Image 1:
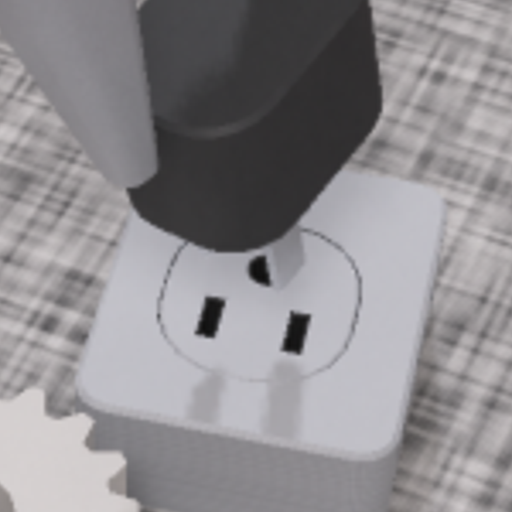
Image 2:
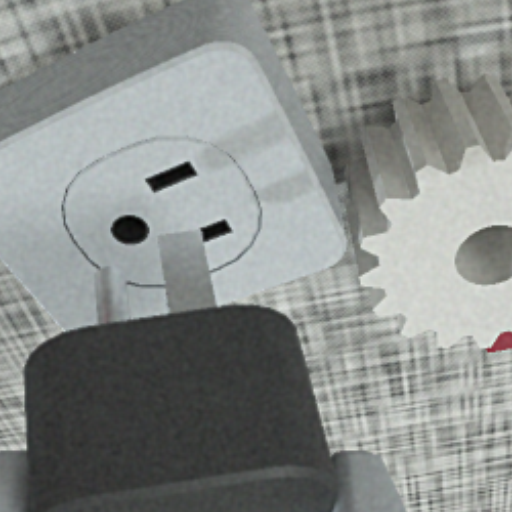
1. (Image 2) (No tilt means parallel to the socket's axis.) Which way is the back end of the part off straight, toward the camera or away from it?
Away from the camera, by 5.8°.
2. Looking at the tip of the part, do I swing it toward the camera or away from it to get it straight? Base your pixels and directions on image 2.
Away
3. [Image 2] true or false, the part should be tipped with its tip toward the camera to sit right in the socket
false
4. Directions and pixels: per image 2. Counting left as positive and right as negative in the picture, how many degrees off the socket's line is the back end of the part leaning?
-9.5°
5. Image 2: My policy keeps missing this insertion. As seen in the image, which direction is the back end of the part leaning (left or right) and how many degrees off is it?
Right, 9.5 degrees
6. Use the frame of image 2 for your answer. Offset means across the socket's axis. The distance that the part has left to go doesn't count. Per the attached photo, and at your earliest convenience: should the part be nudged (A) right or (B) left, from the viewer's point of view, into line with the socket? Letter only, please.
A
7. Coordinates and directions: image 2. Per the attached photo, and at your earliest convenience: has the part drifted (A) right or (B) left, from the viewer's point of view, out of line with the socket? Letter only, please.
B
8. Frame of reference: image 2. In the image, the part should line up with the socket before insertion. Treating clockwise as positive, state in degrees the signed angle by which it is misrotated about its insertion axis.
+23.4°
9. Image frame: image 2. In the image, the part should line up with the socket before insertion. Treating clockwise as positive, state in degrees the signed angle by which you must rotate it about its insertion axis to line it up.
-23.4°
